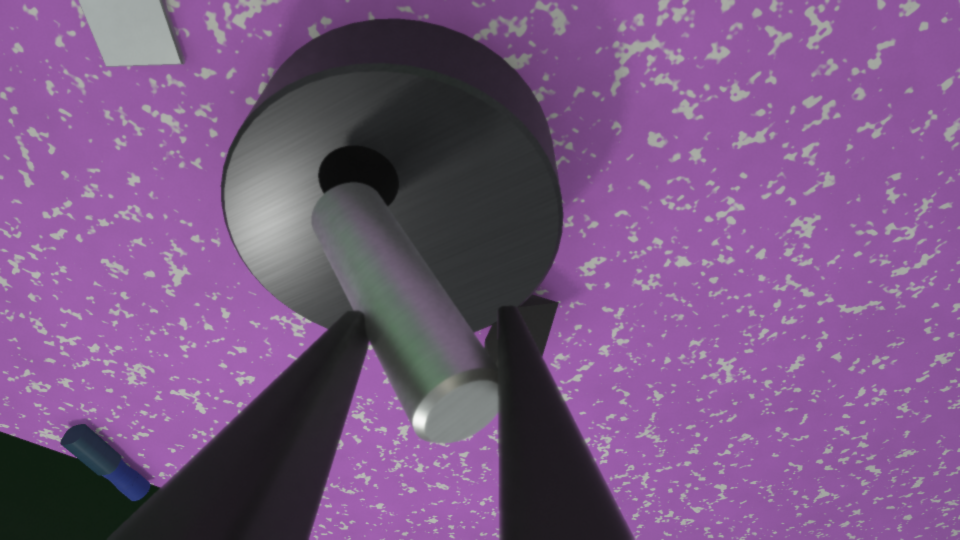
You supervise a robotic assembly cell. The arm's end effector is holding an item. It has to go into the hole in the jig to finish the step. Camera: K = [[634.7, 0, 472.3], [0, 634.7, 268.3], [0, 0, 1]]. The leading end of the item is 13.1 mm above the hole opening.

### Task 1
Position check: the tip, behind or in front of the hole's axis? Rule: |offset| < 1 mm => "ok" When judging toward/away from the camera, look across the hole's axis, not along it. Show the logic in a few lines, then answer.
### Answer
Tip at (346, 212), hole at (358, 181)
Gap along the axis ≈ 13.1 mm
Pushed straight in, it lands at (352, 191)
Its miss has a component of 11.2 px away from the viewer
Scale that way ≈ 2.36 px/mm
Offset = 11.2 / 2.36 = 4.7 mm
Answer: behind
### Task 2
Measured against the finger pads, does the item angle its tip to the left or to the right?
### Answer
left
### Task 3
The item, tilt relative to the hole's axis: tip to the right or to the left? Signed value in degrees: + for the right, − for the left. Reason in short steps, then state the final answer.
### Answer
Tip at (346, 212)
50 mm back along its center line: (400, 303)
If it were straight, that would be at (316, 315)
The difference has a component of 77.3 px to the right
At about 3.6 px/mm, that's 77.3 / 3.6 = 21.5 mm
Its rear end leans asin(21.5 / 50) = 25° that way, so its tip points to the left
Answer: -25
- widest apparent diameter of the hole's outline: 82 px
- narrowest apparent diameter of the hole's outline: 67 px
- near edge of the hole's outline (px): (368, 147)
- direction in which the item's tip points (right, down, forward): [-0.44, -0.58, 0.68]
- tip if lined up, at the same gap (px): (352, 202)
